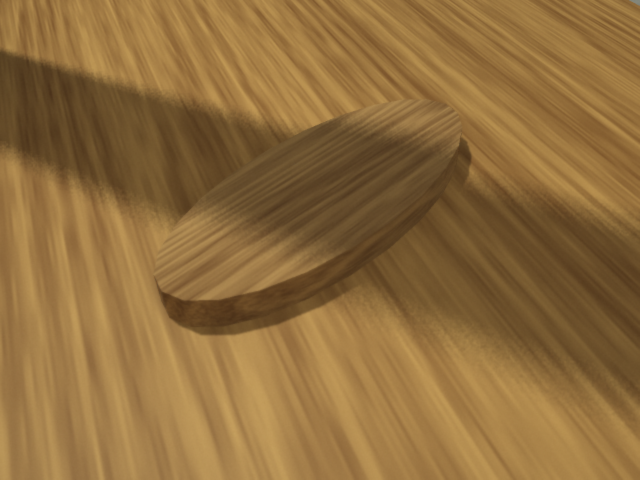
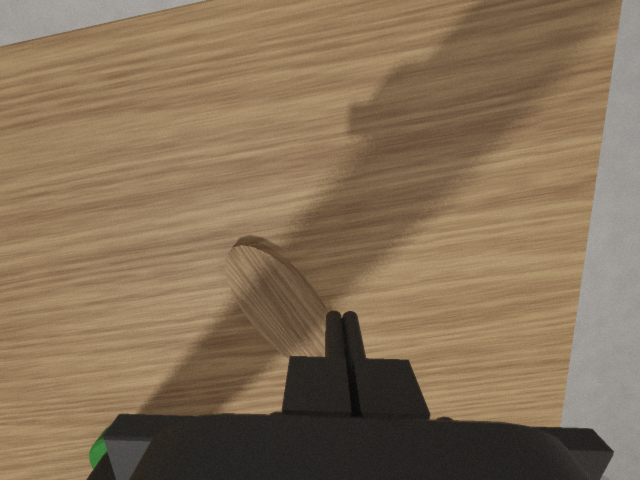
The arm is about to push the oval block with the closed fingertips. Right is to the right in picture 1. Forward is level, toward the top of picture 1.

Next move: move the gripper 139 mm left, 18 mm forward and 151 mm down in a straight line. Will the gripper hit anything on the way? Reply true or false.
true
